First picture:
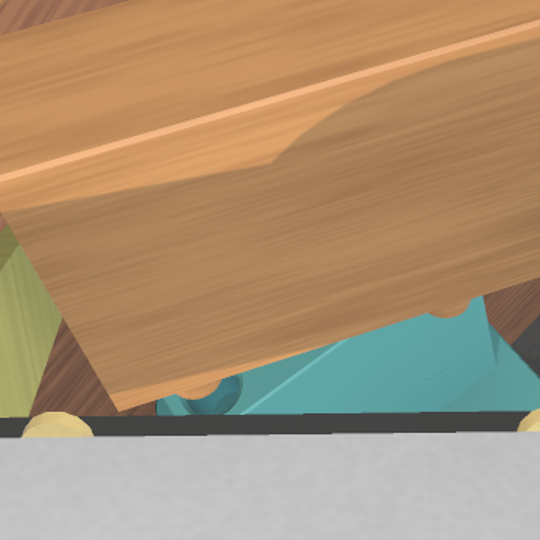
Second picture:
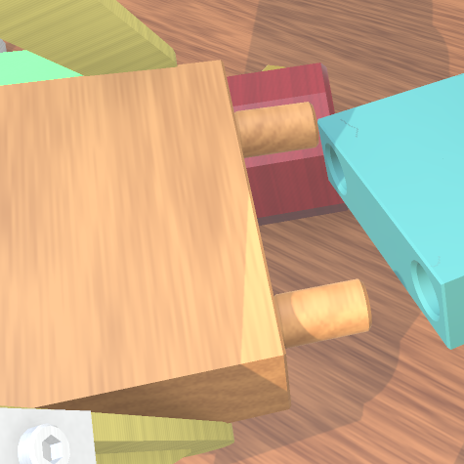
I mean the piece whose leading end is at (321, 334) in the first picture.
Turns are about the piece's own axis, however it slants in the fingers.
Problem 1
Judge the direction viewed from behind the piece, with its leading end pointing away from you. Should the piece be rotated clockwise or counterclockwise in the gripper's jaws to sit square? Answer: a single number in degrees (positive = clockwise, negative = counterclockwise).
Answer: 18
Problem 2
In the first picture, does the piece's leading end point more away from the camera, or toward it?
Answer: Away
